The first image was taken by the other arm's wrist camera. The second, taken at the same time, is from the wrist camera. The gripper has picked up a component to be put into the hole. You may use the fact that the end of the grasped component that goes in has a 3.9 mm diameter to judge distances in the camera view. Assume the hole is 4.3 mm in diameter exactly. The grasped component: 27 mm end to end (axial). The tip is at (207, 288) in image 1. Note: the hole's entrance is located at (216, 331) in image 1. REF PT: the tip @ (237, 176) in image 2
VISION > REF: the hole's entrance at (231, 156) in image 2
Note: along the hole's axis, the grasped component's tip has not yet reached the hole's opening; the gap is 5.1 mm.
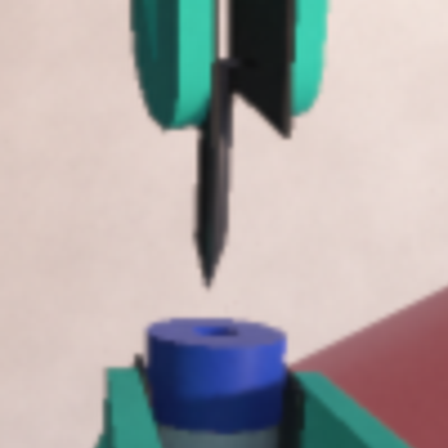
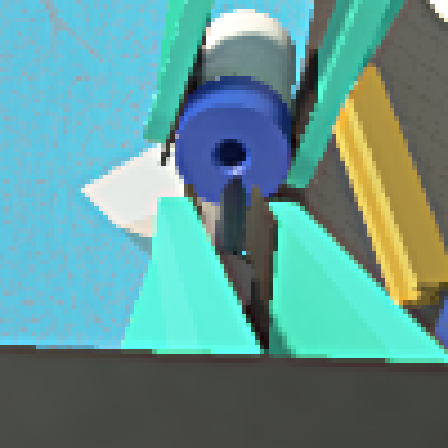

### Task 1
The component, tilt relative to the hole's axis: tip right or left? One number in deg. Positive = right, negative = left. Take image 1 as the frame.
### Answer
0.0
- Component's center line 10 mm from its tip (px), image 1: (212, 203)
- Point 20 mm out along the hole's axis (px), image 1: (225, 161)
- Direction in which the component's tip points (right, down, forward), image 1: [-0.04, 0.94, 0.33]
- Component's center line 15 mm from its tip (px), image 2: (229, 232)
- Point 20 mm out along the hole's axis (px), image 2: (220, 229)
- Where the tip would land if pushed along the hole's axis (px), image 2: (239, 159)
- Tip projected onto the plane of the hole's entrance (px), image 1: (205, 331)
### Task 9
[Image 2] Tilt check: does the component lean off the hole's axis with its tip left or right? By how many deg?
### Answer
0.0°
